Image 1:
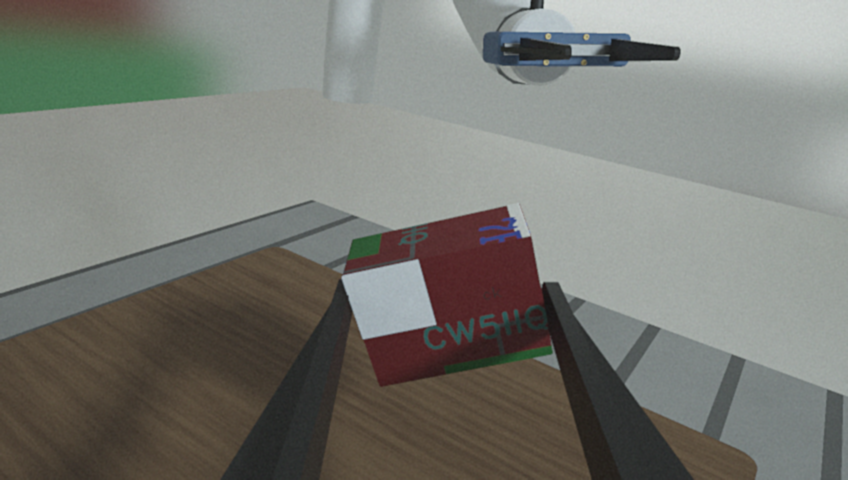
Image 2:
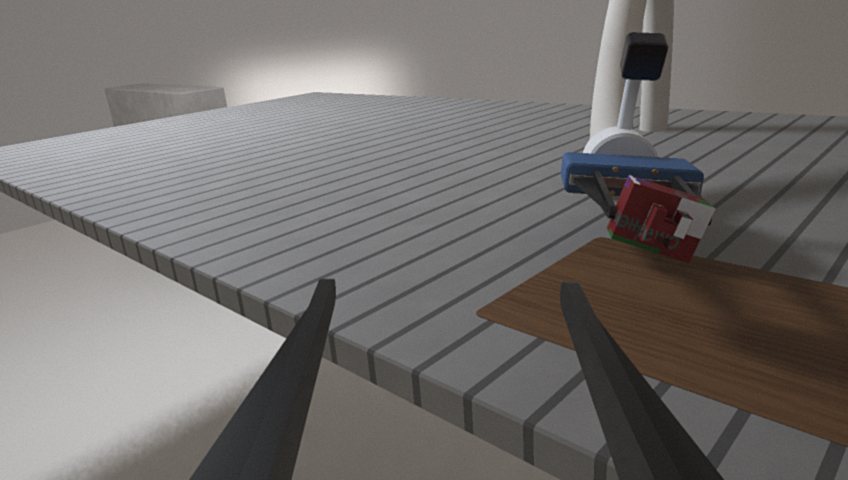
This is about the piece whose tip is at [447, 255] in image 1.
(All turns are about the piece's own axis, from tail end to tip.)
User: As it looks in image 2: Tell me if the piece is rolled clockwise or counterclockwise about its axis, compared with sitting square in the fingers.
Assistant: clockwise
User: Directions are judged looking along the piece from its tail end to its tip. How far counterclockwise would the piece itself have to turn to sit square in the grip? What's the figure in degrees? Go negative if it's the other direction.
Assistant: -14
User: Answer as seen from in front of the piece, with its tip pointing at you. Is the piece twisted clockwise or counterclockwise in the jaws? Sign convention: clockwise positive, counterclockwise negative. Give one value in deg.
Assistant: 14
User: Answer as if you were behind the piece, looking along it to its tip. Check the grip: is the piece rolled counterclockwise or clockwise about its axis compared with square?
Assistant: counterclockwise
